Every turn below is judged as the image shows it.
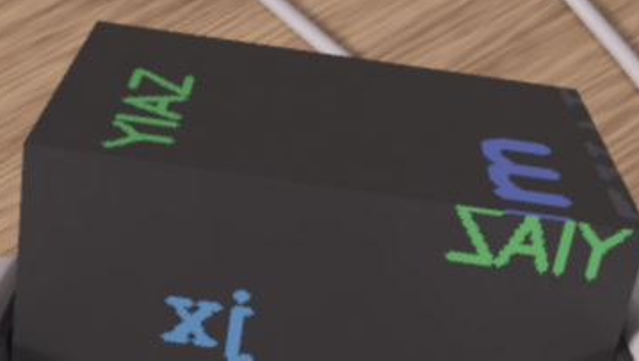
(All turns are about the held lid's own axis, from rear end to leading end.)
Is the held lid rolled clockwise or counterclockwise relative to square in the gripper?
clockwise
